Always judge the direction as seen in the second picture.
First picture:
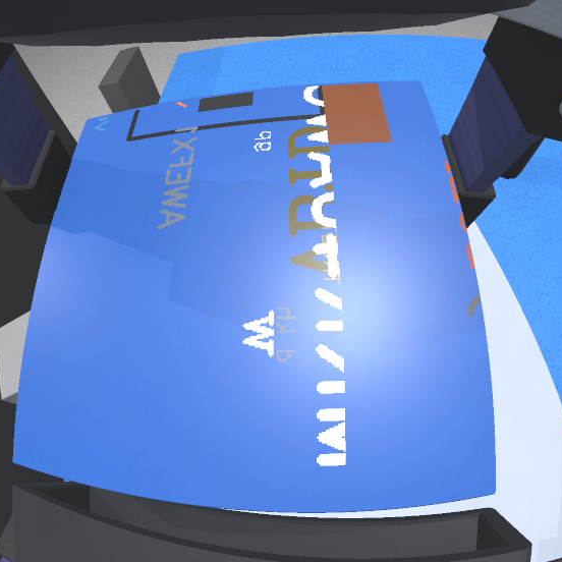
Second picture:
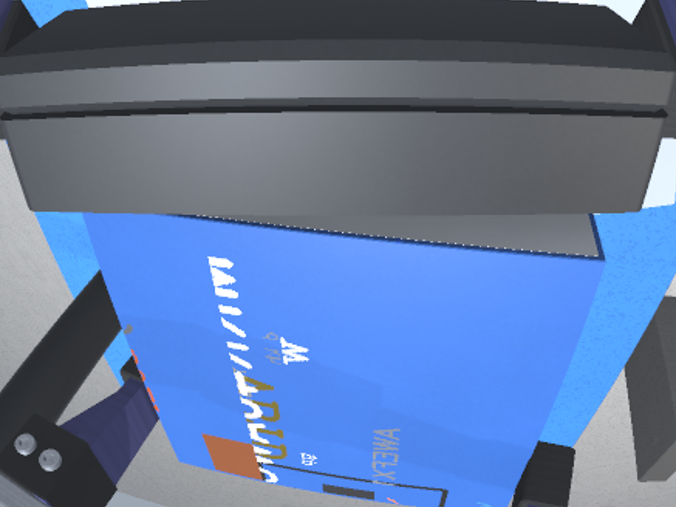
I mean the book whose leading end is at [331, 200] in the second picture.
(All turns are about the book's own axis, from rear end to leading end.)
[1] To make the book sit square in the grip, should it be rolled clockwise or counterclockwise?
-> clockwise
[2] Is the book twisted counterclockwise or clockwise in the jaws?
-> counterclockwise
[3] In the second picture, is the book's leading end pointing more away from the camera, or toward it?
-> toward
